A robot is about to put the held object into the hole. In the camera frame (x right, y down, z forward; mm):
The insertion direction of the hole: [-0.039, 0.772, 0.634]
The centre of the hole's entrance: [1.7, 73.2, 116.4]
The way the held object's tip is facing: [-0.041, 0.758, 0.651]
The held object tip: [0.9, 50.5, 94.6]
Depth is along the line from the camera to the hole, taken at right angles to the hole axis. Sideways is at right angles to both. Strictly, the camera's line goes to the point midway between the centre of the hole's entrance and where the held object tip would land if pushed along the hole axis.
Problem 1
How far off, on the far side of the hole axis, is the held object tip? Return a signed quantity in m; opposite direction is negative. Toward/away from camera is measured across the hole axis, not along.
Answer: -0.0027
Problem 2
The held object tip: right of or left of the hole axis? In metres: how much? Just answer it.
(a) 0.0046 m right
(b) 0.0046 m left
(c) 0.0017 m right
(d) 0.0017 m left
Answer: d
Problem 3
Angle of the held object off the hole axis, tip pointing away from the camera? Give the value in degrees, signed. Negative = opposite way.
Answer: +1
